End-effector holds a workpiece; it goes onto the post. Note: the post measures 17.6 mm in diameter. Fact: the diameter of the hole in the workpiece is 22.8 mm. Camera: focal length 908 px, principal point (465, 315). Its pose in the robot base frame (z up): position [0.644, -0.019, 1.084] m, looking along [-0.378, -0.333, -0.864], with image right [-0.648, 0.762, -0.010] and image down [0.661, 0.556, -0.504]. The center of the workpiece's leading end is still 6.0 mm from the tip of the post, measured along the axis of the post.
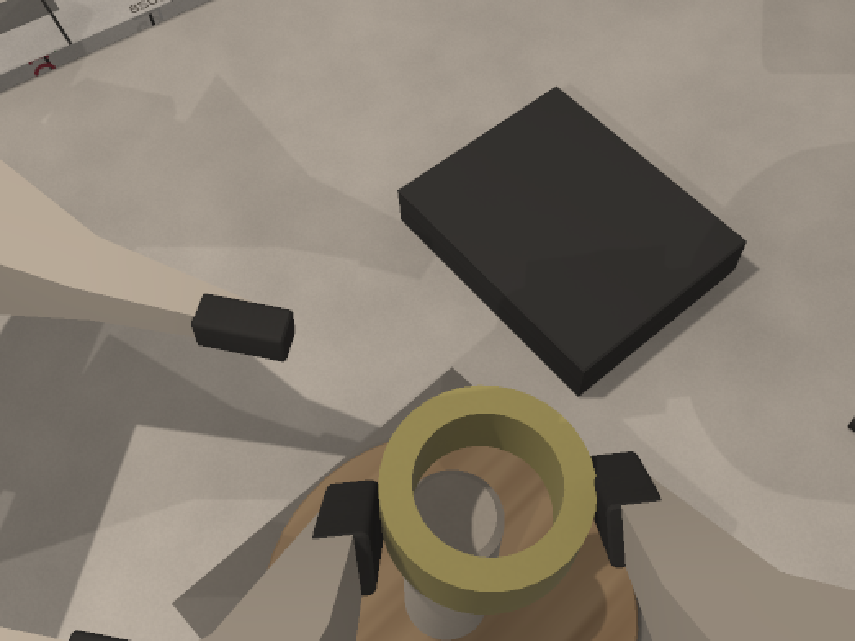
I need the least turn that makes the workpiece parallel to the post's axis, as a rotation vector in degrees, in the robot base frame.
[1, 0, 0]

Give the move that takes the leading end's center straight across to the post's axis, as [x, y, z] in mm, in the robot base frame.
[1.8, -4.5, 0.2]

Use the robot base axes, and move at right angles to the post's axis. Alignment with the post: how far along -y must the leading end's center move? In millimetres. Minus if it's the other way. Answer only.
+4.5

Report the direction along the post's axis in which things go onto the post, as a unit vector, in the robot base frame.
[0.07, -0.01, -1.00]

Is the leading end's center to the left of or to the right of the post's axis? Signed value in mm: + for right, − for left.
+4.7

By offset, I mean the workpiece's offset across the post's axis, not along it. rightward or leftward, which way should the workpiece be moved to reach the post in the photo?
leftward

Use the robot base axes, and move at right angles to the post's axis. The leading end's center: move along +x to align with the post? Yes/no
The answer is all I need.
Yes

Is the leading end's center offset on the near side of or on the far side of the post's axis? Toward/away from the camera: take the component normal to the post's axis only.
Near side

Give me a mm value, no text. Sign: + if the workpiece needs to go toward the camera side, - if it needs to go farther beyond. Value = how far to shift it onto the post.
-1.0
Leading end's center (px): (482, 511)
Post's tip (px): (452, 515)
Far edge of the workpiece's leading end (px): (491, 420)
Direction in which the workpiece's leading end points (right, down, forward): [-0.06, 0.54, 0.84]
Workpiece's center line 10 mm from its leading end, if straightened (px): (485, 487)
